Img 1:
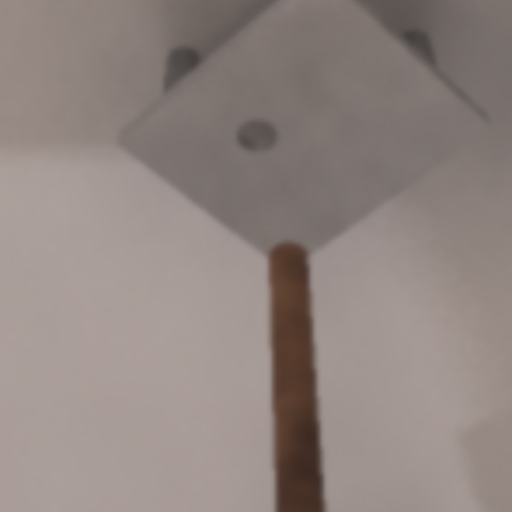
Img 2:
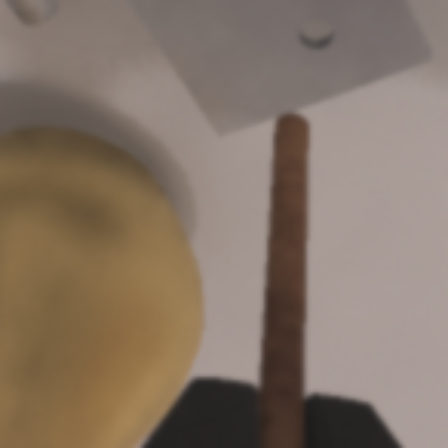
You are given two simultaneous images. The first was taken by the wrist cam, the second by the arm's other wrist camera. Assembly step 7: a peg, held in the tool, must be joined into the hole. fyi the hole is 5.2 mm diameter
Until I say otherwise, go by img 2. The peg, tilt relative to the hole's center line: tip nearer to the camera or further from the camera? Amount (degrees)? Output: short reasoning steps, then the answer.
If it were straight, the peg would be seen about 40° from end-on
It's seen about 40° from end-on
Its back end leans 40 - 40 = 0°
Answer: 0°
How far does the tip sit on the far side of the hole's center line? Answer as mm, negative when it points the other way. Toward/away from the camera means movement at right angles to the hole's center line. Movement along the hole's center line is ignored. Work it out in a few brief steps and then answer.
Img 2: tip at (291, 125), hole at (316, 35)
Img 1: tip at (288, 255), hole at (257, 136)
Let g be the gap along the axis, d the offset away from img 2's camera, and s the offset to the right in img 2
s ≈ -3.1 mm
In img 2 it looks 11.6 mm out along the axis: 0.58 g + 0.82 d + 0.01 s = 11.6
In img 1 it looks 13.6 mm out along the axis: 0.61 g - 0.76 d + 0.24 s = 13.6
Solving: g = 21.9 mm, d = -1.3 mm
Answer: -1.3
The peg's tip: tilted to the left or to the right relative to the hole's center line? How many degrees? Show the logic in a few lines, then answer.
Tip at (291, 125)
30 mm back along its center line: (285, 304)
If it were straight, that would be at (285, 303)
The difference has a component of 0.1 px to the left
At about 9.5 px/mm, that's 0.1 / 9.5 = 0.0 mm
Its back end leans asin(0.0 / 30) = 0° that way
Answer: 0°
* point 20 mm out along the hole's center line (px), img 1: (258, 241)
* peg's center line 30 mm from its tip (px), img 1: (298, 468)
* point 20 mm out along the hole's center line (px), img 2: (315, 123)
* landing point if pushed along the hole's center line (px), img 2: (295, 27)
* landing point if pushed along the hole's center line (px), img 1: (283, 137)
